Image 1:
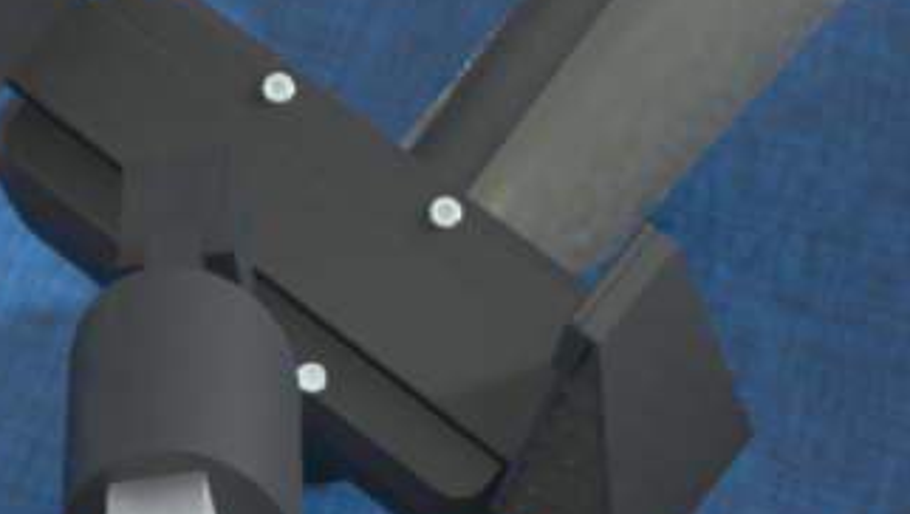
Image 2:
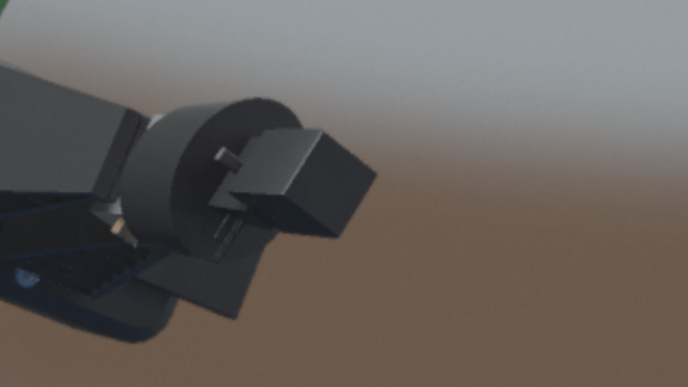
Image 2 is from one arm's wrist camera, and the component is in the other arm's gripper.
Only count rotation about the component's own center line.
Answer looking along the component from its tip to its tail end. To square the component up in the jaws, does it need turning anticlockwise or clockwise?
anticlockwise

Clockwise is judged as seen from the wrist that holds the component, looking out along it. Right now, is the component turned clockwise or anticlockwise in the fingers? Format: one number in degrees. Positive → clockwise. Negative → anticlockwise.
-11
